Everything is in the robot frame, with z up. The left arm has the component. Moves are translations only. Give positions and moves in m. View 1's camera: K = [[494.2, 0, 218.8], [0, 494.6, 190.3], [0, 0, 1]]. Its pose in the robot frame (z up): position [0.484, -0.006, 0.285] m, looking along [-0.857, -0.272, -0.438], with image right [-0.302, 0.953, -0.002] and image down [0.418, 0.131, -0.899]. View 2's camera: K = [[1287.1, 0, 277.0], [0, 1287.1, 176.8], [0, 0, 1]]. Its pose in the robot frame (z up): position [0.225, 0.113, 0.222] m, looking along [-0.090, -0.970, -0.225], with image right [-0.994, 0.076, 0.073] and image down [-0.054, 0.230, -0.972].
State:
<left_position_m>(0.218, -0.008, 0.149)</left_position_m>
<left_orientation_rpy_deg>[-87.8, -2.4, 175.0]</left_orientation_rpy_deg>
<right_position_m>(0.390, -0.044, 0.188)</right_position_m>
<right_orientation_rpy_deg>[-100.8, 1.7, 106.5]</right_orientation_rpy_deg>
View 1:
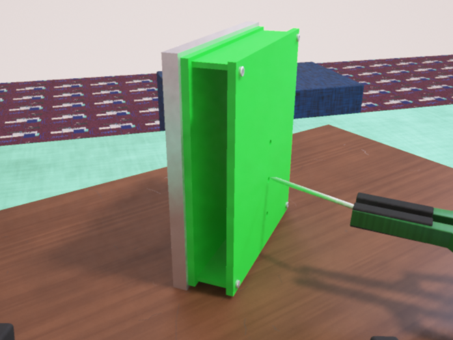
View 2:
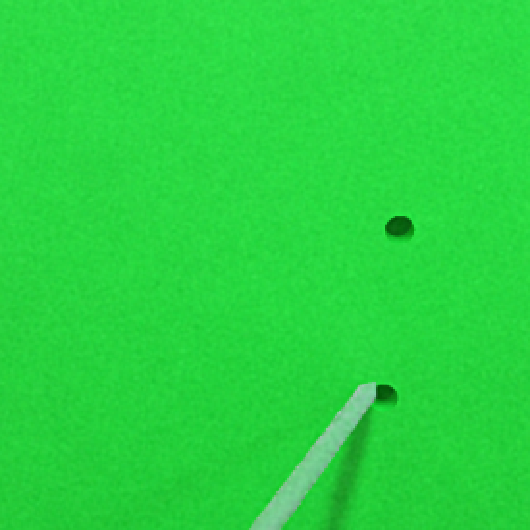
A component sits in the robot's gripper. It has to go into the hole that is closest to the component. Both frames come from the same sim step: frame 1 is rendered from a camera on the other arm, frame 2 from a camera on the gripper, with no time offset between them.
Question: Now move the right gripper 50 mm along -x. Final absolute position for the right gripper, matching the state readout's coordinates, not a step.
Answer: (0.340, -0.044, 0.188)
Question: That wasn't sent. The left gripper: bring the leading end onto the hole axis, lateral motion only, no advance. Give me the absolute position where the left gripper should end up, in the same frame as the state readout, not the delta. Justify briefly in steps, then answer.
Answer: Now at (0.218, -0.008, 0.149)
Move by (-0.002, 0.000, -0.003)
x: 0.218 - 0.002 = 0.216
y: -0.008 + 0.000 = -0.008
z: 0.149 - 0.003 = 0.146
Final answer: (0.216, -0.008, 0.146)
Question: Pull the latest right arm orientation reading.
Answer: [-100.8, 1.7, 106.5]
